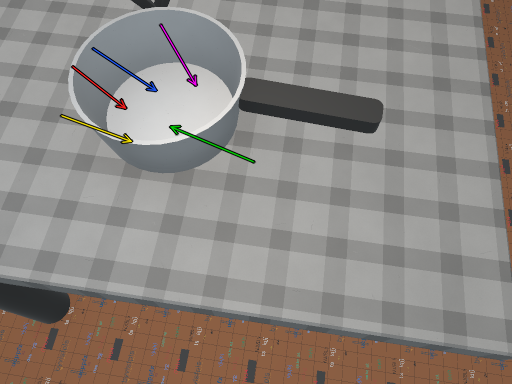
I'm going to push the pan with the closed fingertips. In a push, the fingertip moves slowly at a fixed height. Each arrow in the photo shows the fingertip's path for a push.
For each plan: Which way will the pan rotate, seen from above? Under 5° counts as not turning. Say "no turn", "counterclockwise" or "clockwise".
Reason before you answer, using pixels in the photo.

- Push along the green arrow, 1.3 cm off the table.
Center of mass: (174, 100)
Path: (253, 161) to (171, 127)
Looking along the push, its line passes 2.0 cm left of the center of mass.
Pushing on the left turns it clockwise.
Answer: clockwise
